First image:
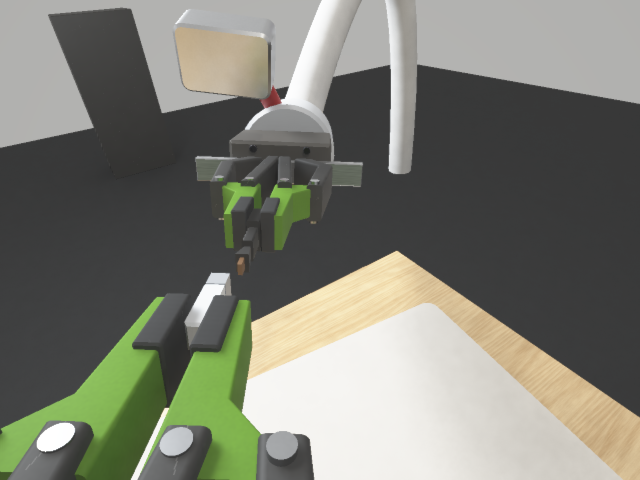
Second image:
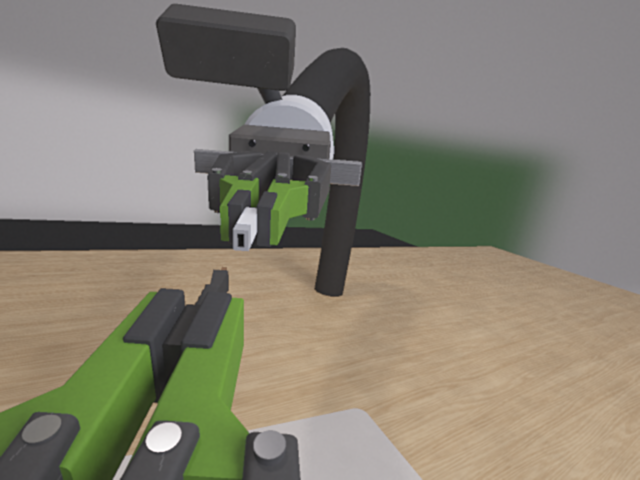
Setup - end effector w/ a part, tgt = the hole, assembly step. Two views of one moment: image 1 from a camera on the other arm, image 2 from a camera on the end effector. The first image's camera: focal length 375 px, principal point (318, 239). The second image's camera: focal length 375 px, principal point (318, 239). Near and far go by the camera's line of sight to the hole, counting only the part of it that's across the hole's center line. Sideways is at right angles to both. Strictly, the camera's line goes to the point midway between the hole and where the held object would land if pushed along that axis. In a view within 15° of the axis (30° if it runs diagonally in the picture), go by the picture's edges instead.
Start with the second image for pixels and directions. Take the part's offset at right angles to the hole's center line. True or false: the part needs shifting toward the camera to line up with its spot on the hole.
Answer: True

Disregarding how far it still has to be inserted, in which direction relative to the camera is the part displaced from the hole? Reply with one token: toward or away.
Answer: away
